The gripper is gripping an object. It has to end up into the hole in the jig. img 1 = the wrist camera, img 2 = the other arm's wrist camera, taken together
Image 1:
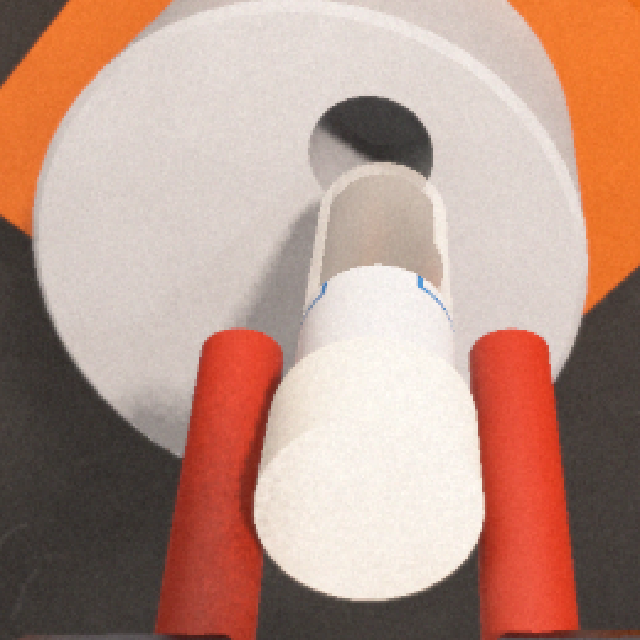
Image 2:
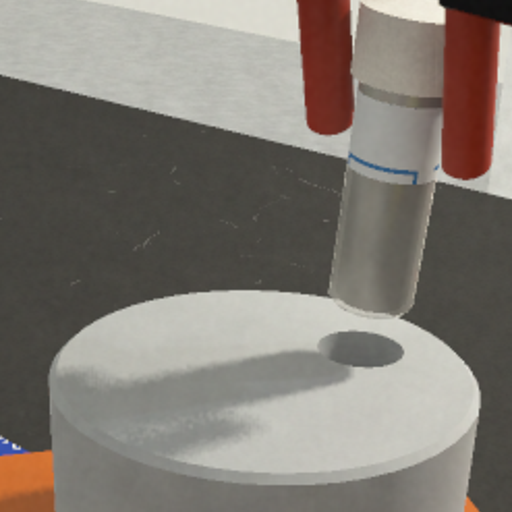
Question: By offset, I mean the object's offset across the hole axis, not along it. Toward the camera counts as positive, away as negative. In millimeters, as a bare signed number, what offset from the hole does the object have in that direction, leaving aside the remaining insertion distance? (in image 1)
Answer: -2.9
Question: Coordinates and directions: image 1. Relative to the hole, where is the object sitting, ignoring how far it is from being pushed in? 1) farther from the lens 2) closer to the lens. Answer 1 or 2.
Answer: 1
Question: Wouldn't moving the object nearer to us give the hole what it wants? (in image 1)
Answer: Yes
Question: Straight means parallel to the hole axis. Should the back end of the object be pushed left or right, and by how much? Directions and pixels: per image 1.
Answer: Left, 5°
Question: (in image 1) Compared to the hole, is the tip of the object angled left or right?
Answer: Left.
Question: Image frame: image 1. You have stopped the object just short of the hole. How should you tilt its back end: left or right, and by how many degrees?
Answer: Left, 5°
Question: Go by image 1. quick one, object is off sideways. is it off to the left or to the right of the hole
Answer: to the right
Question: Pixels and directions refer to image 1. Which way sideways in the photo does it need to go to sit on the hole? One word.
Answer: left
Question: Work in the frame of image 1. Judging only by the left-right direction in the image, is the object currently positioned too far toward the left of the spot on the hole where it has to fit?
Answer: No
